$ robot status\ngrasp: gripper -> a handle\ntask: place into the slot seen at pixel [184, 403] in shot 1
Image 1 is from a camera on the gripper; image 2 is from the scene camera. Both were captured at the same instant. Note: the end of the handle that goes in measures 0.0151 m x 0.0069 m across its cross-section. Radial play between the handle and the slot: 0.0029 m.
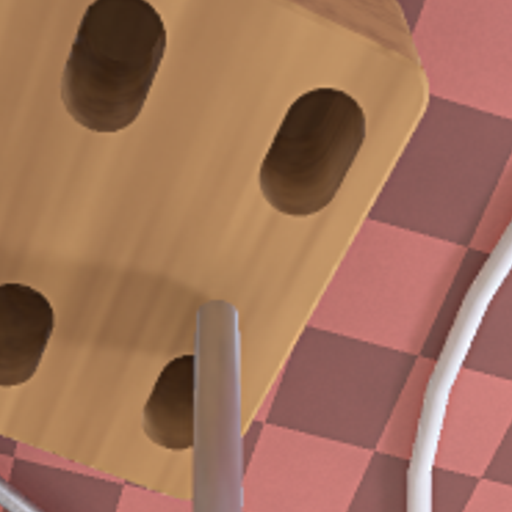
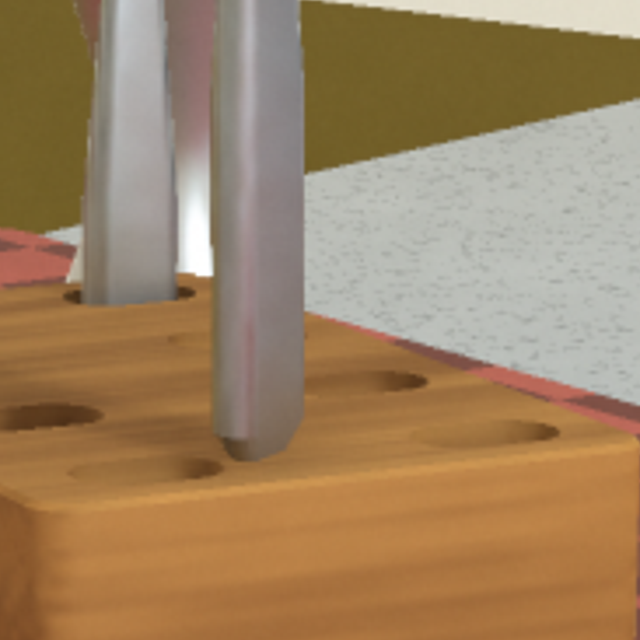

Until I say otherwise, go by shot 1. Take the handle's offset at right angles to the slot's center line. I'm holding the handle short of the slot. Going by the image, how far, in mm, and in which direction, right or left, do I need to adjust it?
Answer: 4.6 mm, left
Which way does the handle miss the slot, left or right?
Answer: right
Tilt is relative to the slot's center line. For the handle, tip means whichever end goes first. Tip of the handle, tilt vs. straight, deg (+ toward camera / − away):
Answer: 4°
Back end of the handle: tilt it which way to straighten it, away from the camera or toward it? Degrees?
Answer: Toward the camera, 4°
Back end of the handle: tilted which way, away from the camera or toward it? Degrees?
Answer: Away from the camera, 4°
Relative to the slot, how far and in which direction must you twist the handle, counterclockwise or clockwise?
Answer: Twist it 24° clockwise.
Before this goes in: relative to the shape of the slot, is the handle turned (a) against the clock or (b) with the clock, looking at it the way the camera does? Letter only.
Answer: a
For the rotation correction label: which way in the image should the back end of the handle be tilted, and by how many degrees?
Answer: Left, 2°
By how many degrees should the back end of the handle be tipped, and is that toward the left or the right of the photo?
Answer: 2°, toward the left.
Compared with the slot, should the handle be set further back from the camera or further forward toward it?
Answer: Further back
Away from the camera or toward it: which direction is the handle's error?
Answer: Toward the camera.
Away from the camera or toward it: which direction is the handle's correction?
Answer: Away from the camera.
